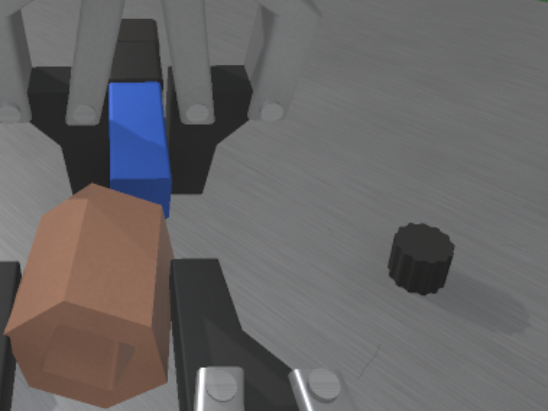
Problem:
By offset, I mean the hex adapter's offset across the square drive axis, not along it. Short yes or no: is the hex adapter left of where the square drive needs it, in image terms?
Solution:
Yes
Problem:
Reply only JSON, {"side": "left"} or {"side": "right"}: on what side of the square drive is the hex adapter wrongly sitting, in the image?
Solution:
{"side": "left"}
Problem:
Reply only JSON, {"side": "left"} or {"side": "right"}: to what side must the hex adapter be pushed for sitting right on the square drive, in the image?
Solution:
{"side": "right"}
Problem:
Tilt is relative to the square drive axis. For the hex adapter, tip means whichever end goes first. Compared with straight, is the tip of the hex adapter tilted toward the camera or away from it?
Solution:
The tip is tilted 7° away from the camera.
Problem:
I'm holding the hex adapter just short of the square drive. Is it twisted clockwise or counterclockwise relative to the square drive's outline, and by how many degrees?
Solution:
Clockwise, 17 degrees.
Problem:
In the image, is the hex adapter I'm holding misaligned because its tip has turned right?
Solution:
Yes
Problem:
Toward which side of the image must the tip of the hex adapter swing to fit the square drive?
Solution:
Left
